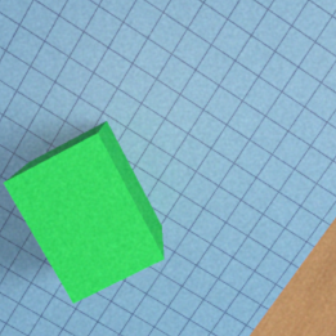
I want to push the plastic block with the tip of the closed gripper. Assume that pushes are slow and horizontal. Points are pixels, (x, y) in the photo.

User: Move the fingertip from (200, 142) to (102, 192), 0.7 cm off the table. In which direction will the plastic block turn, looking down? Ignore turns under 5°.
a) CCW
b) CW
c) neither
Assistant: c
